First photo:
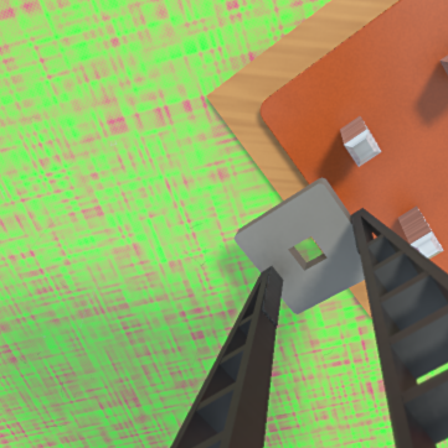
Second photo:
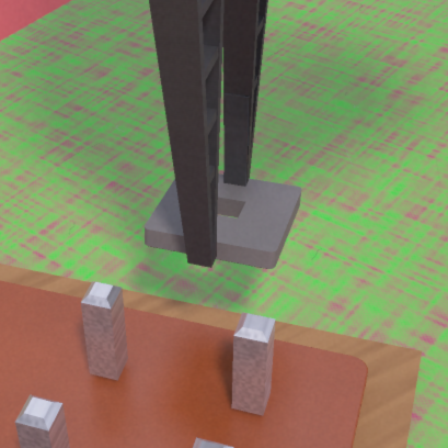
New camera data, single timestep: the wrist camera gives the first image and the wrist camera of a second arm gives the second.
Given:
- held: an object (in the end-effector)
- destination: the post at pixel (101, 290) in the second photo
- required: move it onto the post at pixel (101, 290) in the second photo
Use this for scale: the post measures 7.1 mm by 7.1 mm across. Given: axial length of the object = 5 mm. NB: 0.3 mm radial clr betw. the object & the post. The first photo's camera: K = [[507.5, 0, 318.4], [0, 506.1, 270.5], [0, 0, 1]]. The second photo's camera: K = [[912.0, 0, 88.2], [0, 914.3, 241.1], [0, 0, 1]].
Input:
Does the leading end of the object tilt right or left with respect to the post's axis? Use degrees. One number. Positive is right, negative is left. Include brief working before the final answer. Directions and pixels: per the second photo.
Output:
Leading end at (224, 224)
10 mm back along its center line: (226, 186)
If it were straight, that would be at (224, 189)
The difference has a component of 2.2 px right
At about 4.5 px/mm, that's 2.2 / 4.5 = 0.5 mm
Its tail end leans asin(0.5 / 10) = 3° that way, so its leading end points left
Answer: -3
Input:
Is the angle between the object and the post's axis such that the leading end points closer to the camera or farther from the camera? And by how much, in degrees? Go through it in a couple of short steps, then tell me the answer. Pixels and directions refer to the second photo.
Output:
Leading end at (224, 224)
10 mm back along its center line: (226, 186)
If it were straight, that would be at (224, 189)
The difference has a component of 3.6 px farther from the camera
At about 2.73 px/mm, that's 3.6 / 2.73 = 1.3 mm
Its tail end leans asin(1.3 / 10) = 7° that way, so its leading end points closer to the camera
Answer: 7° closer
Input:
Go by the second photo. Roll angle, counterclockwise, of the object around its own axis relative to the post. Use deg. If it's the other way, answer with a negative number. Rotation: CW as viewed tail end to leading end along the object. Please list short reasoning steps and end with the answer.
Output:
Across its leading end, its midline runs from (163, 213) to (288, 235)
Matched to the post, that would run from (163, 213) to (288, 235)
So it's rolled about 0°
Answer: 0
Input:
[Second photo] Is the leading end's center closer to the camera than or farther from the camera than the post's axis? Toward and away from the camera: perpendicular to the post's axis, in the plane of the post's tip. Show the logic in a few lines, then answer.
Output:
The second photo: leading end at (224, 224), post at (101, 290)
The first photo: leading end at (309, 246), post at (427, 249)
Let g be the gap along the axis, d the offset away from the second photo's camera, and s the offset to the right in the second photo
s ≈ 28.2 mm
In the second photo it looks 12.0 mm out along the axis: 0.73 g + 0.68 d - 0.07 s = 12.0
In the first photo it looks -27.9 mm across the axis (right is positive): -0.91 d - 0.41 s = -27.9
Solving: g = 2.4 mm, d = 18.0 mm
Answer: farther
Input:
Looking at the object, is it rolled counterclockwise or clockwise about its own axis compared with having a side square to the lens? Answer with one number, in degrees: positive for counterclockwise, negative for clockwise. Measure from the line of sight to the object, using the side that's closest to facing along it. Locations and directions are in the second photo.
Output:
-13
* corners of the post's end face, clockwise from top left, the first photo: (417, 247), (430, 240), (437, 251), (425, 258)
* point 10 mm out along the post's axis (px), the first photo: (435, 264)
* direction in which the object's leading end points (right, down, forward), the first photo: [0.11, -0.49, 0.86]
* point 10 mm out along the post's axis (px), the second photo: (97, 255)
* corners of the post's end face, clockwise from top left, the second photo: (95, 281), (113, 285), (106, 298), (88, 294)
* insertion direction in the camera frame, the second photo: [0.09, 0.76, 0.65]
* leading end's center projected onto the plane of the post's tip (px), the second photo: (224, 231)
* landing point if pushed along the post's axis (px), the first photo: (309, 243)
